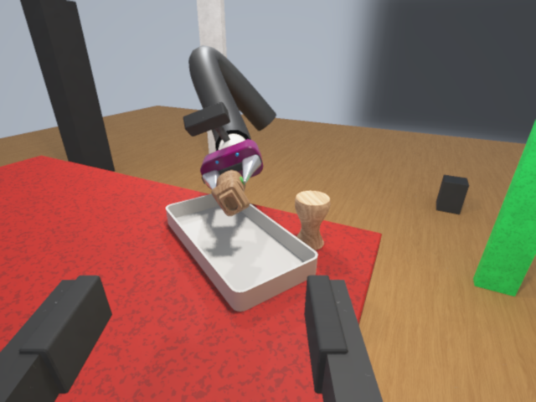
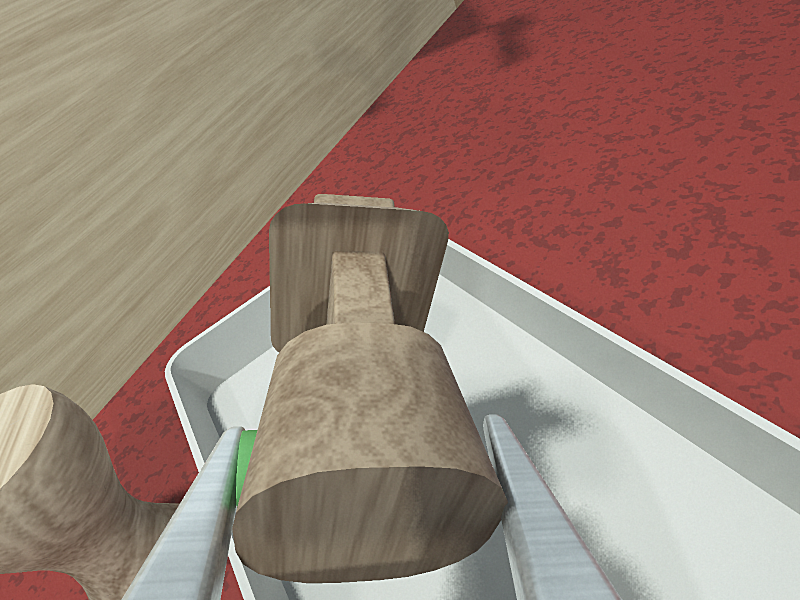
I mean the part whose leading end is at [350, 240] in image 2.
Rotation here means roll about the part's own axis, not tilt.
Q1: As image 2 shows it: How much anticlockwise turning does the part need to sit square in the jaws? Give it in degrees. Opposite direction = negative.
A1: 9
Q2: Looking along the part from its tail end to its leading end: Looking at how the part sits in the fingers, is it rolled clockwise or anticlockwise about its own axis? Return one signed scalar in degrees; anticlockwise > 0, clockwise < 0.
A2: -9
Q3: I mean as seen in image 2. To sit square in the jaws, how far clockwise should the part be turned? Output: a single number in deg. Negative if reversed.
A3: -9
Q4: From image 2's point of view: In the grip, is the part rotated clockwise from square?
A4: Yes
